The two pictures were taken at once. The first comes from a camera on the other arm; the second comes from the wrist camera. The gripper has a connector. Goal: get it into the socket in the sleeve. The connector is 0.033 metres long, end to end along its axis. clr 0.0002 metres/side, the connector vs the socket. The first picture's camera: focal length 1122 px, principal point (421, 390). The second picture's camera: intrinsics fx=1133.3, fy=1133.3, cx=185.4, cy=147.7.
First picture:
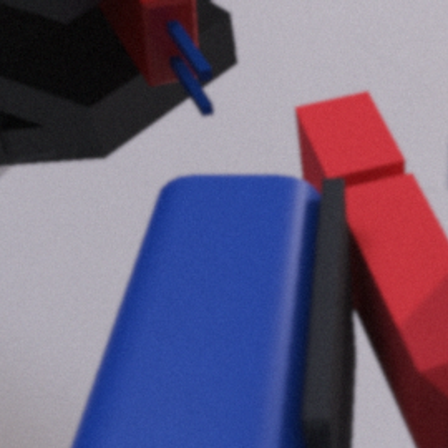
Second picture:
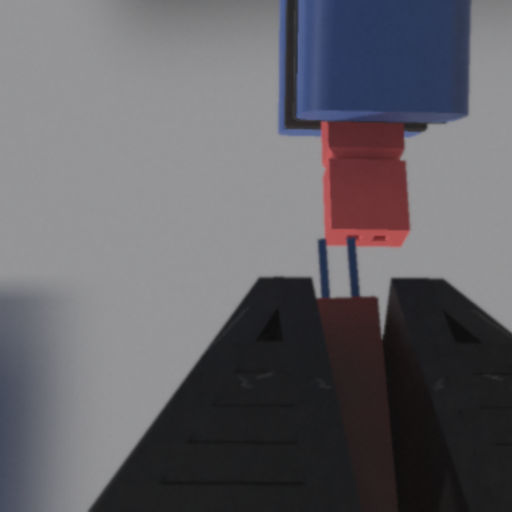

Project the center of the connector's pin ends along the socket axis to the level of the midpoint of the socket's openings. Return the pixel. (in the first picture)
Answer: (217, 119)

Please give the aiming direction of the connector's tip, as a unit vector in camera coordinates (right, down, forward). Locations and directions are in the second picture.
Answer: [0.00, -0.85, 0.52]

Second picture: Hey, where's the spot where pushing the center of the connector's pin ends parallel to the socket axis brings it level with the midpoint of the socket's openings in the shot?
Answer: (335, 210)

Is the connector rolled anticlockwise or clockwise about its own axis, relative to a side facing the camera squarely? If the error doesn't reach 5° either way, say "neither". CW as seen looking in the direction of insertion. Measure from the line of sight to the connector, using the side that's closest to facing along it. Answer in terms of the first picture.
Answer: Anticlockwise

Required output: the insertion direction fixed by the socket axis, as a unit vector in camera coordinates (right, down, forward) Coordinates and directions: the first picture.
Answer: [0.34, 0.73, -0.59]

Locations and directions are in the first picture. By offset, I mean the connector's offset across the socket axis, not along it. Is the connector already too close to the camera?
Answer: Yes

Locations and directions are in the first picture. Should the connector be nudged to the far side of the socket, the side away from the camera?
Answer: Yes

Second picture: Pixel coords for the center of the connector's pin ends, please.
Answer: (336, 240)

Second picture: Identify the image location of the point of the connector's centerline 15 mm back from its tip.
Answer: (348, 404)

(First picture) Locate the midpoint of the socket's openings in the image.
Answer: (335, 145)

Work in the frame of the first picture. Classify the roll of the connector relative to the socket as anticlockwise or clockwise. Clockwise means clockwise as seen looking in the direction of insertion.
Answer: Anticlockwise

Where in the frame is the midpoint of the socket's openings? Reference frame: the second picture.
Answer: (366, 238)

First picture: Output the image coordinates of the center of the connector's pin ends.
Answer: (207, 93)

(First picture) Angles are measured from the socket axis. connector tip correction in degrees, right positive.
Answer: -8

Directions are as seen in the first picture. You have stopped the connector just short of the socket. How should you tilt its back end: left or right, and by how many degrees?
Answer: Right, 8°

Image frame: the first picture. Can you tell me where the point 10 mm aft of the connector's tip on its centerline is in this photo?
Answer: (153, 14)

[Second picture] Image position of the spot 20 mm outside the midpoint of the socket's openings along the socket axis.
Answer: (377, 453)

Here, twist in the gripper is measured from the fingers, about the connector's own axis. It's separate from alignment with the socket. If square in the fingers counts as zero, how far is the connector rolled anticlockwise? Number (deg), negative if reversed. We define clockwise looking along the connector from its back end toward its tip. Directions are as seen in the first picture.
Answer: +6
